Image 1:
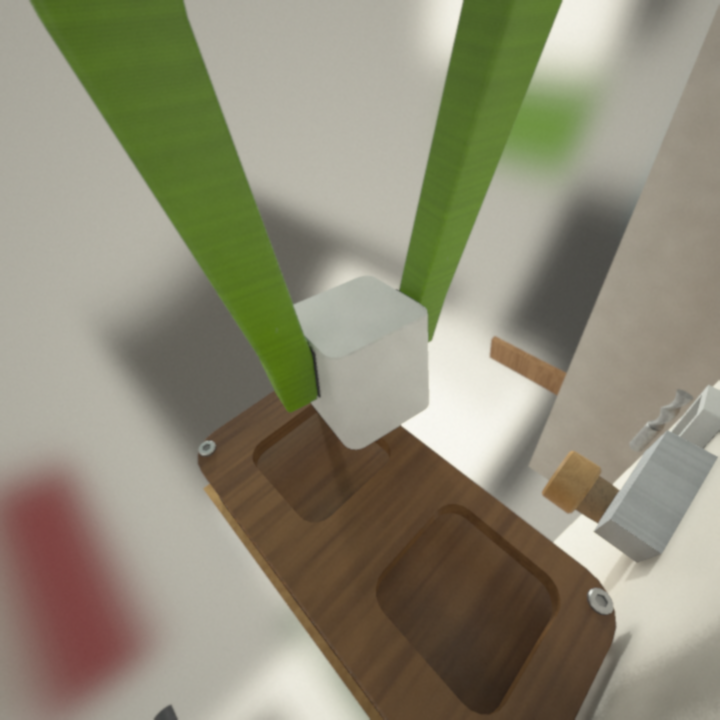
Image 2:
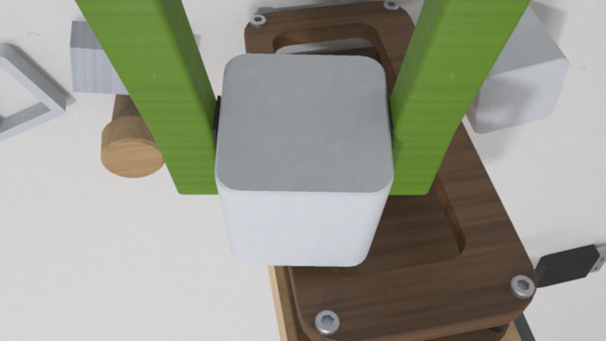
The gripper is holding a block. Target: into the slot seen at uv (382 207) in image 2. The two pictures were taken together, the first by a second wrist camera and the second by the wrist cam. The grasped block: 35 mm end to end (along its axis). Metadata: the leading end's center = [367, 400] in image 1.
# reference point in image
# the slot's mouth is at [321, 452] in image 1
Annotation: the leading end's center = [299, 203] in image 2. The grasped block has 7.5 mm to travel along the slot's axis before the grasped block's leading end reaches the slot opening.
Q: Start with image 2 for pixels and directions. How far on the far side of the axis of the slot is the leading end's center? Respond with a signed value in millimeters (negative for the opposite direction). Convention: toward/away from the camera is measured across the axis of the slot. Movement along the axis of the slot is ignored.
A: -7.0
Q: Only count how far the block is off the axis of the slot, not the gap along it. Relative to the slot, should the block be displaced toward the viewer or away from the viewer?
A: Away from the viewer
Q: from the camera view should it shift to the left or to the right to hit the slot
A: to the right
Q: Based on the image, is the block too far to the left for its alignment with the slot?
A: Yes
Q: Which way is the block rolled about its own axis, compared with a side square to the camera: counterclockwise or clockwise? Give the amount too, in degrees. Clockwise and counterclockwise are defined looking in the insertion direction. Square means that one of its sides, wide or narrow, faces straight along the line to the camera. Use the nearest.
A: counterclockwise, 3°
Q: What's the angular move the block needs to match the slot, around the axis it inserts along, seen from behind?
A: 11 degrees counterclockwise
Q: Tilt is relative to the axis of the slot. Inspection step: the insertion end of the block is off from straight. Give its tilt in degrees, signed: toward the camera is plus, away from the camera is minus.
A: -7°
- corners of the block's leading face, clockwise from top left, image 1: [306, 396], [379, 358], [433, 404], [352, 453]
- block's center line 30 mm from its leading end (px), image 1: [354, 326]
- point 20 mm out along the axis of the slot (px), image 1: [312, 415]
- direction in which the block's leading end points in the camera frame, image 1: [0.13, 0.76, 0.63]
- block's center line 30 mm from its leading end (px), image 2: [303, 134]
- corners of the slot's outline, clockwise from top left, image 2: [301, 163], [426, 145], [473, 256], [330, 281]
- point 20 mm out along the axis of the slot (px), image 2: [393, 158]
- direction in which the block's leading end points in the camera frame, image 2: [-0.03, 0.50, 0.87]
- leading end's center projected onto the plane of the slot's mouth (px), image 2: [299, 220]
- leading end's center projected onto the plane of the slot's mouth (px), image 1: [368, 413]
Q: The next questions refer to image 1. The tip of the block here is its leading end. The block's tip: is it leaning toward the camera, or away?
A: toward
